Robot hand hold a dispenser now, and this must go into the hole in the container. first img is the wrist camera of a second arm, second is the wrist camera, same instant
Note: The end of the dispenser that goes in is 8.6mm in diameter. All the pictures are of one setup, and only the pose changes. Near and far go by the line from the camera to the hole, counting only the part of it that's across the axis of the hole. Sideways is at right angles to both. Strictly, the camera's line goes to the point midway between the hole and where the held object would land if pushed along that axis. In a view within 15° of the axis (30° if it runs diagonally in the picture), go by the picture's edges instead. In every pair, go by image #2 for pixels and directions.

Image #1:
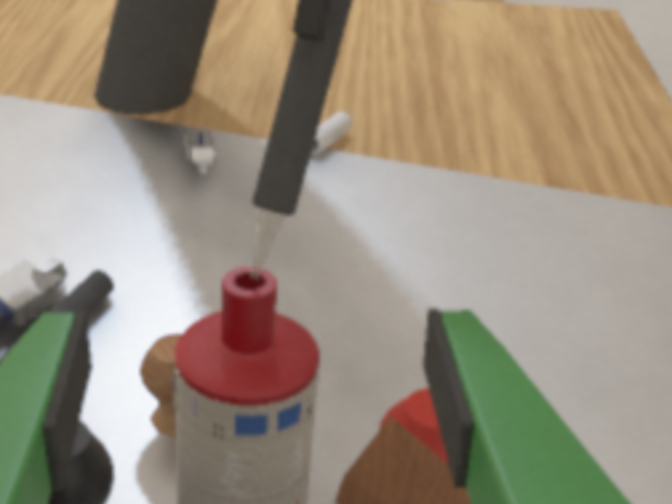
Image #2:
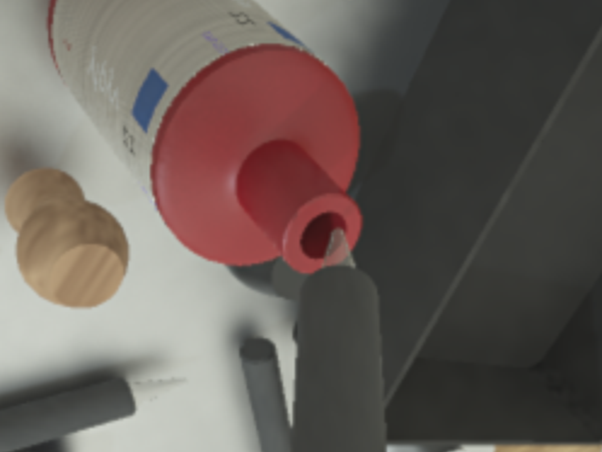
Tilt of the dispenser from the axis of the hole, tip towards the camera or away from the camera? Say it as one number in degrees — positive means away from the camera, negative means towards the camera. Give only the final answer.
21

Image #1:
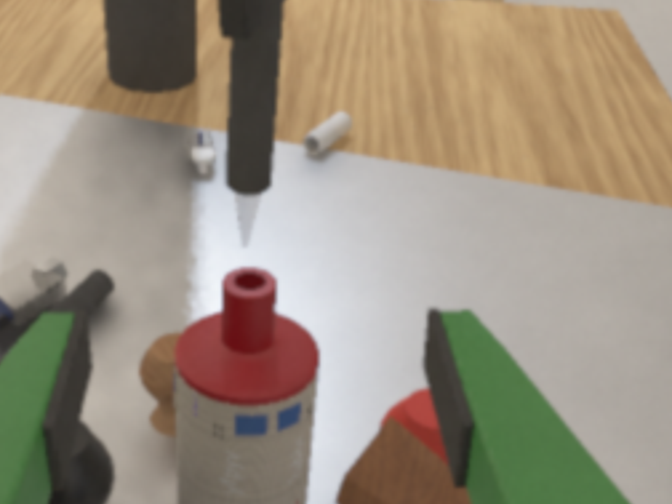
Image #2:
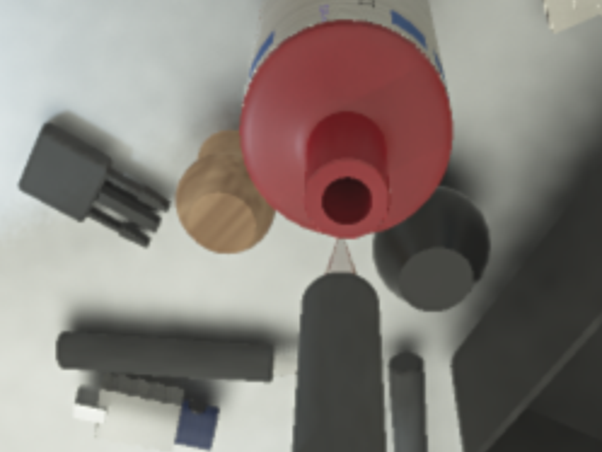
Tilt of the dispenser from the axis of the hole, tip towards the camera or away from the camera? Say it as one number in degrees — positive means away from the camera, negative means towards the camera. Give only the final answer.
1
